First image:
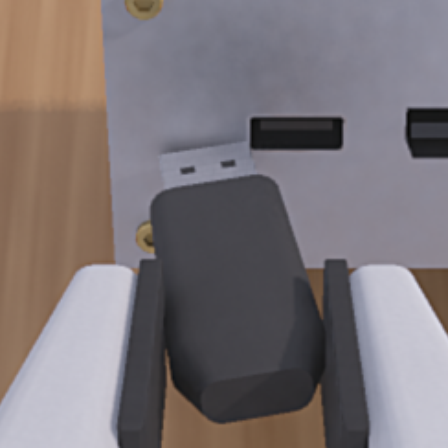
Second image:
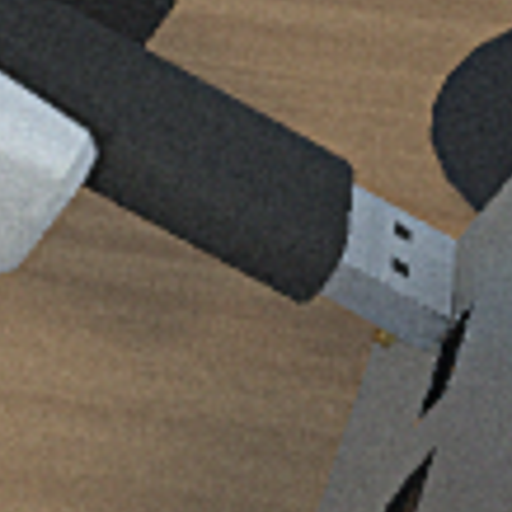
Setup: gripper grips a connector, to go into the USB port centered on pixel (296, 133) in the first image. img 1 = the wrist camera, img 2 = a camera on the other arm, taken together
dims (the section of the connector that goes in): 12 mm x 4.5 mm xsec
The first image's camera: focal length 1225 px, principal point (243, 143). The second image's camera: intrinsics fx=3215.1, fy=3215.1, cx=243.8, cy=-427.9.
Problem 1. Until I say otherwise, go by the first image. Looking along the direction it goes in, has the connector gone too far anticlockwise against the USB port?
Yes
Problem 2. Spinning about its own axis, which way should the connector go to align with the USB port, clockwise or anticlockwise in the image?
It should go clockwise.
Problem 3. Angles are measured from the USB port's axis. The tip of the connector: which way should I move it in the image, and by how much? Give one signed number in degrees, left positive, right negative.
-8°
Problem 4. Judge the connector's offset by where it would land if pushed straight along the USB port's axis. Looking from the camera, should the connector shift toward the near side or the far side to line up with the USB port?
Near side
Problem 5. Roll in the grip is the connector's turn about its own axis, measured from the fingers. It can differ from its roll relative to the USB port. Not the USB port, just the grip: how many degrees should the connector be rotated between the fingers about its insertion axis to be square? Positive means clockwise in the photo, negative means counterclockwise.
6°
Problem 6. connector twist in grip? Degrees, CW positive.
-6°
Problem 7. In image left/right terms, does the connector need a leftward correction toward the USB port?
No
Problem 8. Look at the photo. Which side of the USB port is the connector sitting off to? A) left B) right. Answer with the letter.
A
